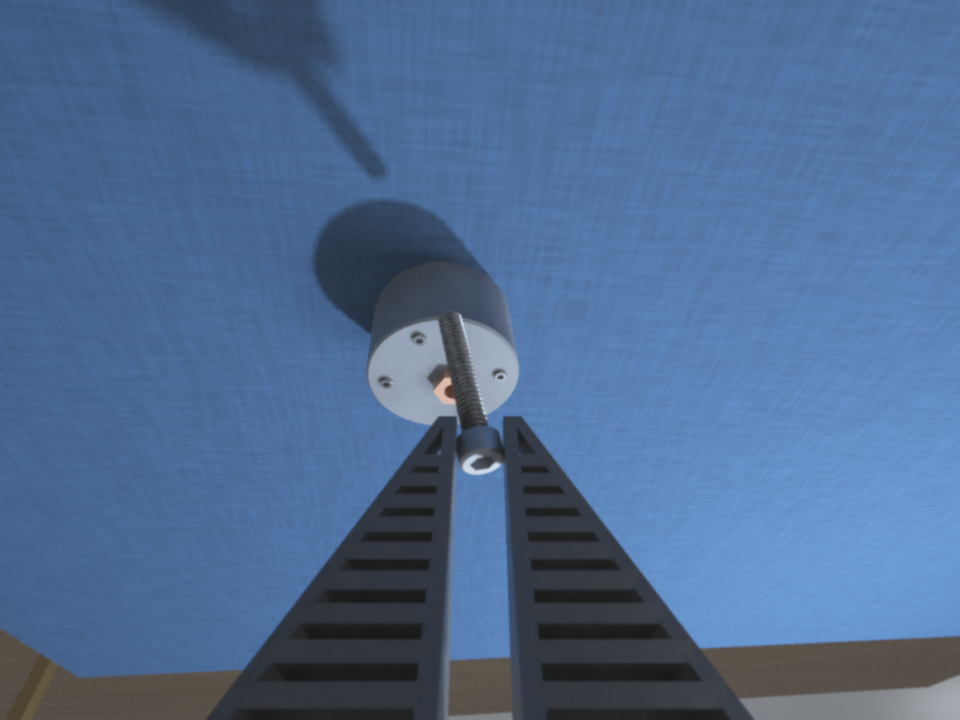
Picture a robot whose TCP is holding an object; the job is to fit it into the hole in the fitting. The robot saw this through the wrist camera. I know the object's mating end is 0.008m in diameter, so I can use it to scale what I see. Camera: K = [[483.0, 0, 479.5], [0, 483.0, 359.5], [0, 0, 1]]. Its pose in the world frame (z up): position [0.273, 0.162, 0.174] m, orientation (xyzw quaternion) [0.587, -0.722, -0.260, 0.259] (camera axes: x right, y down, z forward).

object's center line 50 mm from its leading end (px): [478, 442]
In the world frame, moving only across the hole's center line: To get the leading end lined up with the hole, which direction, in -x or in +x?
-x
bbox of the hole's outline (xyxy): [443, 383, 466, 399]
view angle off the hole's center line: 47°
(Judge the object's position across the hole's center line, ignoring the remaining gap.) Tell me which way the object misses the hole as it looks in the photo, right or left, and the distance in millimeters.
Left, 1 millimeter
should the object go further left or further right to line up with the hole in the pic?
further right
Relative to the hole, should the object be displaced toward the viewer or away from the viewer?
Away from the viewer
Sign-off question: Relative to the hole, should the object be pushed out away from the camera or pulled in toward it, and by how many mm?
Out away from the camera, 38 mm
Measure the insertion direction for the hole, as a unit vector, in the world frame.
[0.00, 0.00, -1.00]
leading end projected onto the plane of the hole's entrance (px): [449, 314]
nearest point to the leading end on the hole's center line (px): [455, 395]
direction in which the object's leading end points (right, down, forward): [-0.20, -0.72, 0.66]
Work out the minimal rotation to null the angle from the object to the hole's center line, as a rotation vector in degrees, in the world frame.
[-7, 6, 0]
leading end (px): [449, 318]
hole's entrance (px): [455, 391]
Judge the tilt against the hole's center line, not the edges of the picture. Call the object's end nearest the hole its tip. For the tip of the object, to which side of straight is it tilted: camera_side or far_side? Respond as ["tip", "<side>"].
["tip", "camera_side"]
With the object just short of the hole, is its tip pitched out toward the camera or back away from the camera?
Out toward the camera
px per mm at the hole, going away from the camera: 1.7
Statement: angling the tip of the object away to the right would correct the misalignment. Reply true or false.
true
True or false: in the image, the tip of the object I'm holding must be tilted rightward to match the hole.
True
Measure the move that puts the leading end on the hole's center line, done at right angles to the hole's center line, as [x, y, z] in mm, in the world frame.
[-37.7, 6.2, 0.0]
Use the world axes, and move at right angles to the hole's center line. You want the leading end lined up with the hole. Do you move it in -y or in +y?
+y
